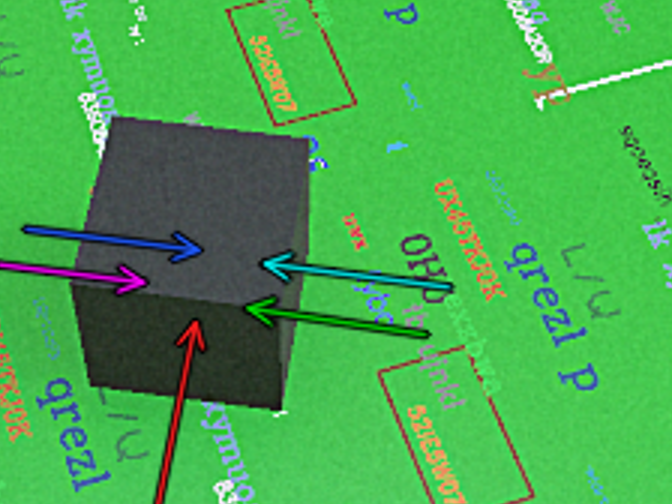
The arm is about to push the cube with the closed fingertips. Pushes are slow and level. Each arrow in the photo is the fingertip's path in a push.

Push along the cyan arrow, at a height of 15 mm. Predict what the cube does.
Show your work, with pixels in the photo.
The push goes from (449, 287) to (265, 263).
In the photo, it goes mostly left.
The center of mass is at (197, 264). Projected to the push's height, it's at (199, 290).
The push's line passes above the center of mass.
Pushing left, above the center of mass, turns it counterclockwise.
Answer: It slides, and turns counterclockwise by about 15° (seen from above).
